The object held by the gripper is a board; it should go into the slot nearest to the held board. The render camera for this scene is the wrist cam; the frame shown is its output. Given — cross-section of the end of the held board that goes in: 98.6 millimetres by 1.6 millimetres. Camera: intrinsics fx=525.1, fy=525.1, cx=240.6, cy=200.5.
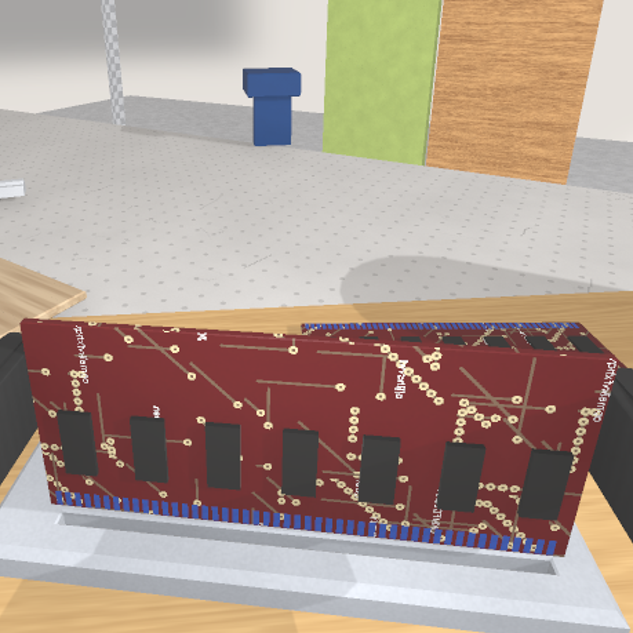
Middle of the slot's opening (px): (293, 539)
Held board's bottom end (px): (293, 526)
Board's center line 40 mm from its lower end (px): (299, 353)
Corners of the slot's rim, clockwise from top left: (69, 511), (542, 558), (547, 572), (64, 522)
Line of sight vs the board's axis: 39 degrees
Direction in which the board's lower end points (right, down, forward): [0.01, 0.94, 0.34]
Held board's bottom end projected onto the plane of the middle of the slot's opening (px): (292, 550)
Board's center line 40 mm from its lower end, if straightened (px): (297, 353)
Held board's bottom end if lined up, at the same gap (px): (293, 515)
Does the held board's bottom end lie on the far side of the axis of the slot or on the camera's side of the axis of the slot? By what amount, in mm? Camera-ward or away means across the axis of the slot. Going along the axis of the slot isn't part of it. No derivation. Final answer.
Camera's side, 2.3 mm
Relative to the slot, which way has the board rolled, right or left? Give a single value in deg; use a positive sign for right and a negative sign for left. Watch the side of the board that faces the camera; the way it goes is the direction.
0
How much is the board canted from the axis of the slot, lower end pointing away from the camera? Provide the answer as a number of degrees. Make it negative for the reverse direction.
0
